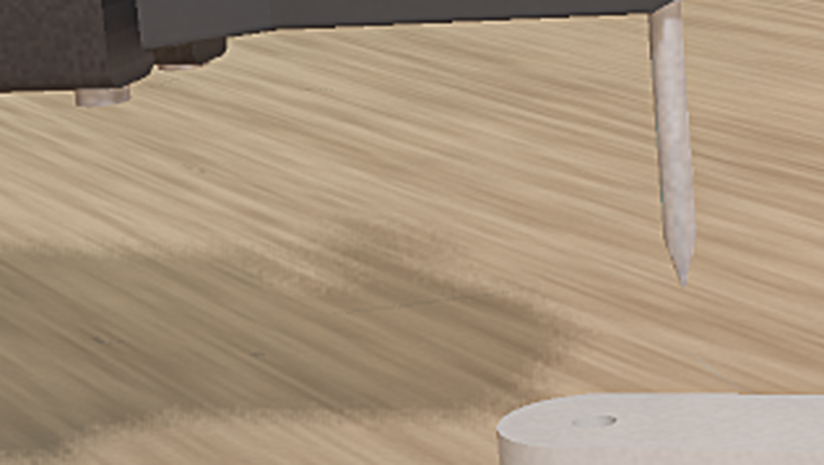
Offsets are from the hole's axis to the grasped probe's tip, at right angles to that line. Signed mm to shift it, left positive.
7.9 mm

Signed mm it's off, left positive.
-7.9 mm

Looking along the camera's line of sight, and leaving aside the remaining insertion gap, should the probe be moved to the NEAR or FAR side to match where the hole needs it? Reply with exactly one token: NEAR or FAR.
NEAR

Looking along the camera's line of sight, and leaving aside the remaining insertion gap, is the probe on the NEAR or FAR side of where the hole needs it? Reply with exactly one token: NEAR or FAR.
FAR

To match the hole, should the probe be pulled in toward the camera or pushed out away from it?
Pulled in
